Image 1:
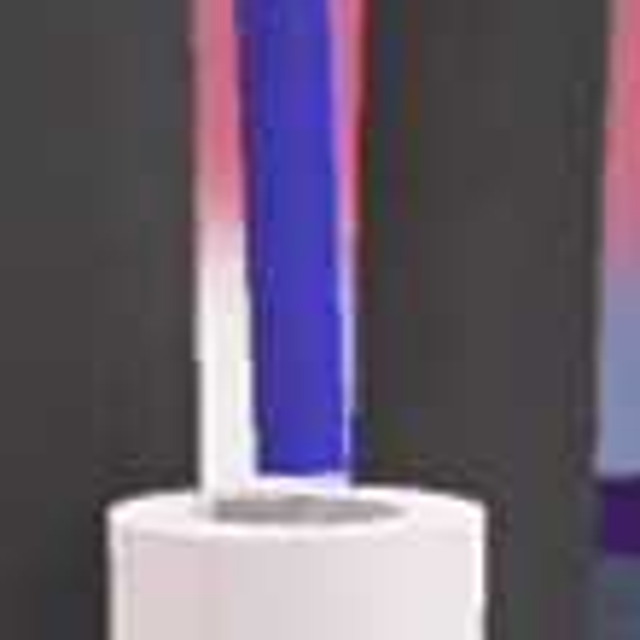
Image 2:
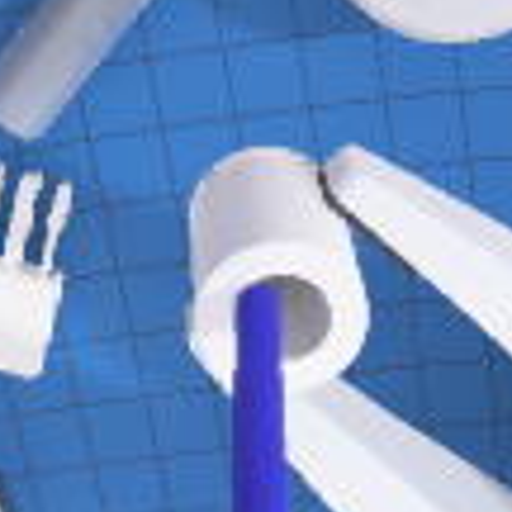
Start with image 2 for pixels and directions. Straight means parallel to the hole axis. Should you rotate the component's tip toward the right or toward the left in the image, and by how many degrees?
Toward the left, 3°

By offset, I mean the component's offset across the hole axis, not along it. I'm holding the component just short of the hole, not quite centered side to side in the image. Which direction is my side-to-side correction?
Rightward.

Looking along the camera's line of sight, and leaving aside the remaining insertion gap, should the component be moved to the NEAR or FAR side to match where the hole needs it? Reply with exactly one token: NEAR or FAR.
FAR

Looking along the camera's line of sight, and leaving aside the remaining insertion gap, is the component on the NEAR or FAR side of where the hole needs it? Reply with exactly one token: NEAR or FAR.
NEAR

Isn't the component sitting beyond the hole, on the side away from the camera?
No
